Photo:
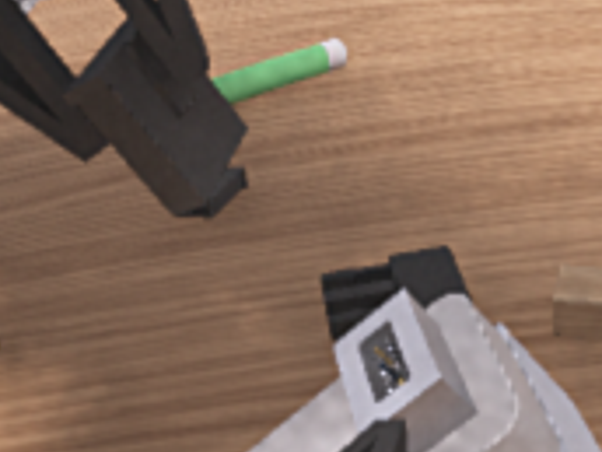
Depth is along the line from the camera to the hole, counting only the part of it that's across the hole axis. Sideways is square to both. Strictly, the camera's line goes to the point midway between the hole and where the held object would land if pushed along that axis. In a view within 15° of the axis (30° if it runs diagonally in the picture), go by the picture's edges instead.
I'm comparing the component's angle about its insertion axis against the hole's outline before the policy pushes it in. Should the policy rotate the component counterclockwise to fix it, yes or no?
Yes.
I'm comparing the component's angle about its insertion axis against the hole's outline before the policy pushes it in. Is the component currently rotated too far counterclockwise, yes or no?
No.
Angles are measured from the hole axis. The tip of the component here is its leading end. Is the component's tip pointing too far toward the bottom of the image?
Yes
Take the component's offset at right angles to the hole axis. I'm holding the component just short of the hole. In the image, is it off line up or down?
up
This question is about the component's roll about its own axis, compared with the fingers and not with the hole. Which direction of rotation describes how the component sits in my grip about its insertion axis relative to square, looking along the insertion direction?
Clockwise
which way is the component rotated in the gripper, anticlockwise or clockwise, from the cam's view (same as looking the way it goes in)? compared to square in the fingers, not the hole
clockwise
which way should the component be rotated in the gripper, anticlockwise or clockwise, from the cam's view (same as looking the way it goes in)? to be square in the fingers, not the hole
anticlockwise
